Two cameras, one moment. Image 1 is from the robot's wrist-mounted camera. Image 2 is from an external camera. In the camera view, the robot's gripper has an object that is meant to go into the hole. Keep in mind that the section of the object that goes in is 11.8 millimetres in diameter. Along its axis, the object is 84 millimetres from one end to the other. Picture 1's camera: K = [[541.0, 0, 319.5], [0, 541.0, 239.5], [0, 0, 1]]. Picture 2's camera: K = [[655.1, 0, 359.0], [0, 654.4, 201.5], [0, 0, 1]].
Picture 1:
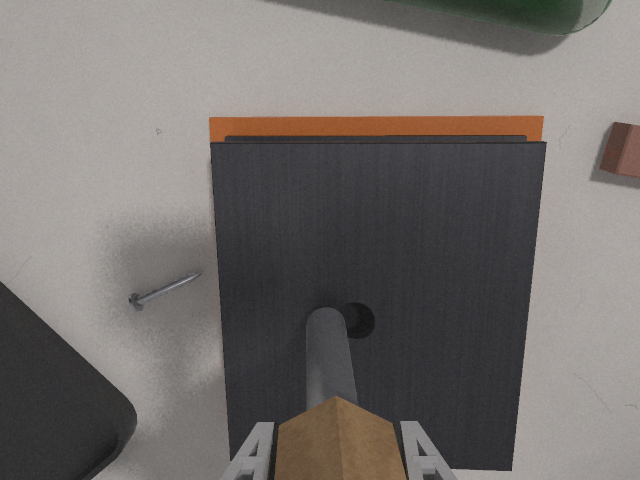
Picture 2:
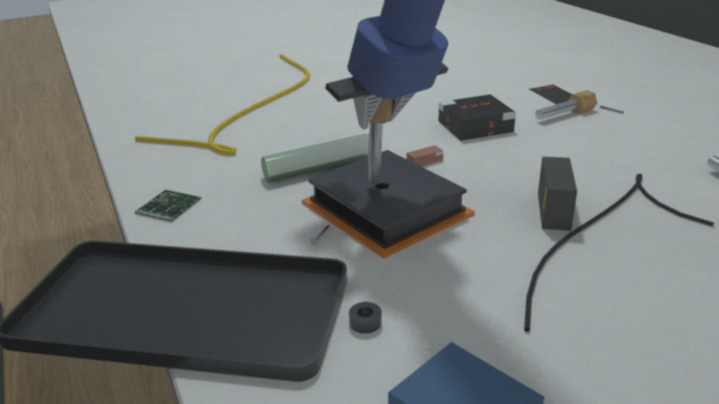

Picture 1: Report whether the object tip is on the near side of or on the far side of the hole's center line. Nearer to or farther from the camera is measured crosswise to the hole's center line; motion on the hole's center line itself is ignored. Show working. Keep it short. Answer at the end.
Picture 1: tip at [326, 325], hole at [354, 321]
Picture 2: tip at [373, 181], hole at [382, 185]
Let g be the gap along the axis, d the offset away from picture 1's camera, and s the offset to the right in picture 1
s ≈ -8.7 mm
In picture 1 it looks 1.2 mm out along the axis: 0.42 g + 0.91 d + 0.06 s = 1.2
In picture 2 it looks 4.3 mm out along the axis: 0.88 g - 0.39 d + 0.28 s = 4.3
Solving: g = 7.1 mm, d = -1.4 mm
Answer: Near side
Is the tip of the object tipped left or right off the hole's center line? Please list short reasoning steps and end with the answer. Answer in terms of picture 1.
Tip at [326, 325]
50 mm back along its center line: [333, 423]
If it were straight, that would be at [313, 424]
The difference has a component of 20.0 px right
At about 4.65 px/mm, that's 20.0 / 4.65 = 4.3 mm
Its rear end leans asin(4.3 / 50) = 5° that way, so its tip points left
Answer: Left
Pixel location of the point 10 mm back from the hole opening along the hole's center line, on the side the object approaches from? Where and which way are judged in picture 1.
[354, 335]
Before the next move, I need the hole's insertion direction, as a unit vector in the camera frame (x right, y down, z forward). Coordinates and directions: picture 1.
[0.06, -0.28, 0.96]
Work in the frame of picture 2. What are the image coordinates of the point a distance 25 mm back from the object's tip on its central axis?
[374, 155]
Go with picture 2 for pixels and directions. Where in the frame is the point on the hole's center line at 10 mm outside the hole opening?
[382, 176]
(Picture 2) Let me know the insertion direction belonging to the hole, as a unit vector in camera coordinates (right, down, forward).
[0.03, 0.87, 0.50]
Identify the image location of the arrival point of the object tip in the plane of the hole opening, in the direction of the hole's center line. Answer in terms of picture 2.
[373, 188]
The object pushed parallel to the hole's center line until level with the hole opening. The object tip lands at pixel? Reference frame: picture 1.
[327, 315]
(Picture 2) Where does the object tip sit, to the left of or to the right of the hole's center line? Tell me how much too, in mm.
7.9 mm left
